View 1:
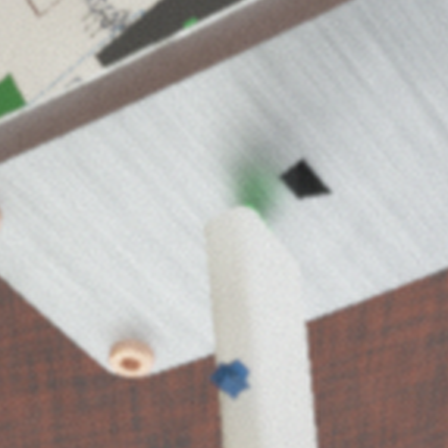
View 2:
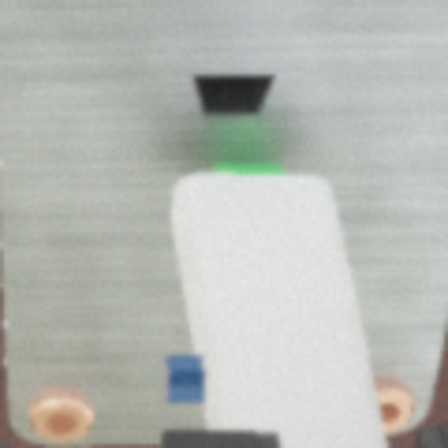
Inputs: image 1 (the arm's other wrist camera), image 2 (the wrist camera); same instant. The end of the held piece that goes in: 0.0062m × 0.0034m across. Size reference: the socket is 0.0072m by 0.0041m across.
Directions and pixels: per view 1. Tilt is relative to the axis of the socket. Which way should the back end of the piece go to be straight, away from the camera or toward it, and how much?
Away from the camera, 5 degrees.
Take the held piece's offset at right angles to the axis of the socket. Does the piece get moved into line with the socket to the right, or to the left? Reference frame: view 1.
right
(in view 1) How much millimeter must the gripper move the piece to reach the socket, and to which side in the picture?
6.6 mm to the right
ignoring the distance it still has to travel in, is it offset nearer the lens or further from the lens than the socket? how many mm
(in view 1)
further from the lens, 6.0 mm
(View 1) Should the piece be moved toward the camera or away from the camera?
toward the camera
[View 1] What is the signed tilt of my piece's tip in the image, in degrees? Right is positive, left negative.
-5°
